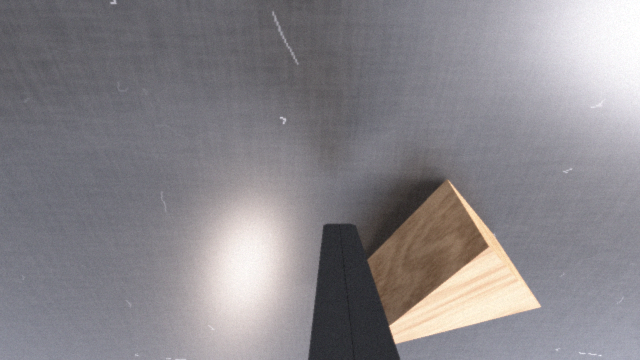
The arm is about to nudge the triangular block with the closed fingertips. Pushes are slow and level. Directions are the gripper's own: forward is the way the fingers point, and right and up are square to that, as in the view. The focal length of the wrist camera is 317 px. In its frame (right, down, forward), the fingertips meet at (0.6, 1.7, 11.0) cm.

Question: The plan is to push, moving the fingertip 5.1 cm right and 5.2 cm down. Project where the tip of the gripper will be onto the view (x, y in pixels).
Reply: (446, 315)

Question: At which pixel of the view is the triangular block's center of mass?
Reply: (438, 267)

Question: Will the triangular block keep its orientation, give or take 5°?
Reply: No
